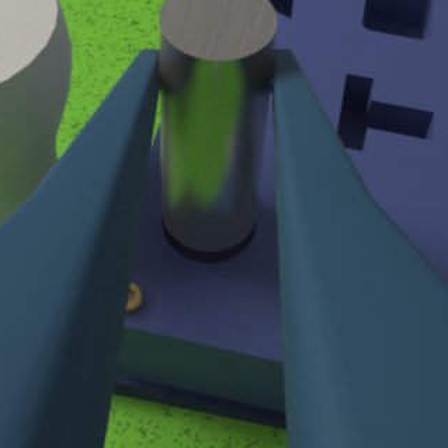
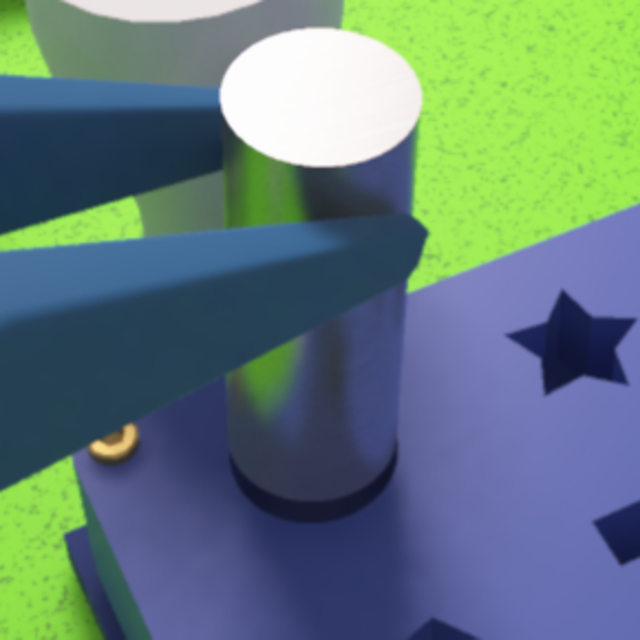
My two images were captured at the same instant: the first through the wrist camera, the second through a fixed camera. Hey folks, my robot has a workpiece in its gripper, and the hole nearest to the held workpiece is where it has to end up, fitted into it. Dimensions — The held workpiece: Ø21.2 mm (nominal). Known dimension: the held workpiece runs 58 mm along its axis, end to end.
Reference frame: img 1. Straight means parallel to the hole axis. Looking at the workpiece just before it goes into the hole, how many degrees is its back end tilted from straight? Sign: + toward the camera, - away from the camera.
-4.2°
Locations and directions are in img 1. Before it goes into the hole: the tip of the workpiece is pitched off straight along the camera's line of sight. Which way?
Toward the lens
